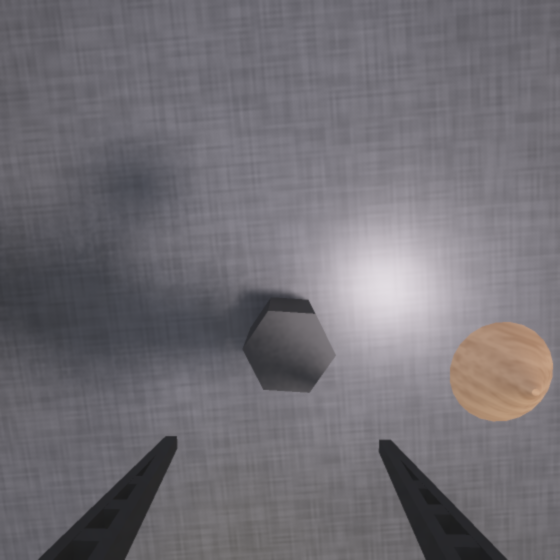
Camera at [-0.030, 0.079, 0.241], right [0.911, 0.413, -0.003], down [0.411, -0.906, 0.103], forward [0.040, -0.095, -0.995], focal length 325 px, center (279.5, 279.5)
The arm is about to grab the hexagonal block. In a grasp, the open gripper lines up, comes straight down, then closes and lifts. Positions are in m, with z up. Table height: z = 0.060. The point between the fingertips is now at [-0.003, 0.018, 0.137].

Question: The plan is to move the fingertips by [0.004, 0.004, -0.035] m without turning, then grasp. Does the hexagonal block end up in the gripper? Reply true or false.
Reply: false

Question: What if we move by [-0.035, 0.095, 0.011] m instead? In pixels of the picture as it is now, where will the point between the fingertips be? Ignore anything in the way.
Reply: [304, 125]

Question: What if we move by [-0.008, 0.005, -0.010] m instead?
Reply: [263, 407]

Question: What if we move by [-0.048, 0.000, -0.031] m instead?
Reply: [178, 357]

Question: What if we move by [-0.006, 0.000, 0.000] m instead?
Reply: [260, 436]
